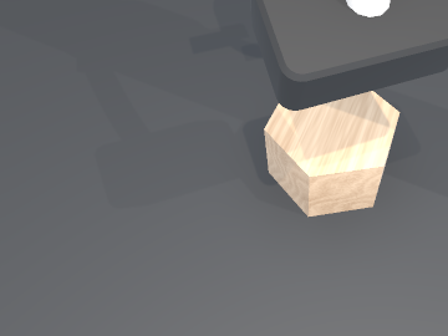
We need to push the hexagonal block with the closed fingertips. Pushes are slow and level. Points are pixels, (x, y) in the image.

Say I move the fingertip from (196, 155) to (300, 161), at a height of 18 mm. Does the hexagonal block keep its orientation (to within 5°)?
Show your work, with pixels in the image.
In the image, it goes mostly right.
The center of mass is at (331, 143).
The push's line passes below the center of mass.
Pushing right, below the center of mass, turns it counterclockwise.
Answer: No.
